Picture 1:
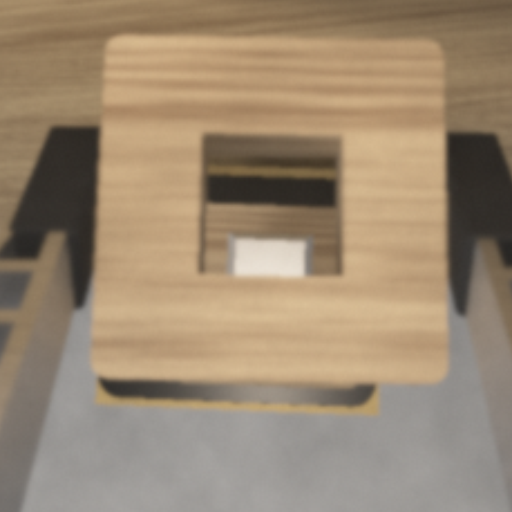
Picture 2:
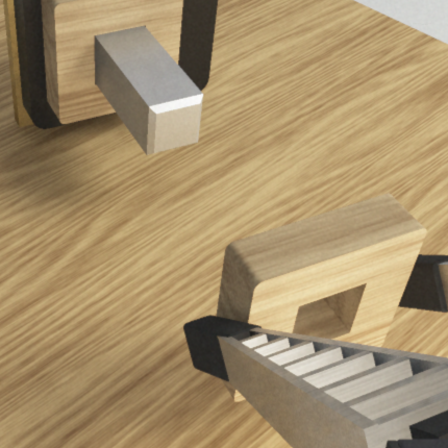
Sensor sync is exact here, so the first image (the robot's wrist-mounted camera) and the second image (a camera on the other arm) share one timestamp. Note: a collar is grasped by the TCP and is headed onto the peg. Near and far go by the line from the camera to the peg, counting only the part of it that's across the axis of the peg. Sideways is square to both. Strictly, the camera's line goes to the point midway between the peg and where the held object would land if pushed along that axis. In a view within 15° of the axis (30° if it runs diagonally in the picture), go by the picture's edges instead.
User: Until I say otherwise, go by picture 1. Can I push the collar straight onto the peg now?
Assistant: Yes. It's lined up and straight, so push it straight on.
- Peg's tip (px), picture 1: (269,274)
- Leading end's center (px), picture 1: (271,220)
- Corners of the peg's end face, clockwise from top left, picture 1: (236,239), (304,241), (302,310), (233,308)
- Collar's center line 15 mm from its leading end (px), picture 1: (271,204)
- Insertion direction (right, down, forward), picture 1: [0.01, 0.19, 0.98]
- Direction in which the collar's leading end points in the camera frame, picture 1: [0.01, 0.19, 0.98]
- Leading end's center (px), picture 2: (296,282)
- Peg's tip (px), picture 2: (176,128)
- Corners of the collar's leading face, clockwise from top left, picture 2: (225,243), (393,190), (352,313), (208,364)
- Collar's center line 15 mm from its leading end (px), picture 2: (324,318)
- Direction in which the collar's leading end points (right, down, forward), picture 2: [-0.39, -0.68, 0.61]
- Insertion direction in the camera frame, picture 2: [-0.39, -0.68, 0.61]
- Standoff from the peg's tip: 80.7 mm
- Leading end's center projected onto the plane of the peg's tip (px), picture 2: (176,128)
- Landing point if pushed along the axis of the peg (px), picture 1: (270,274)
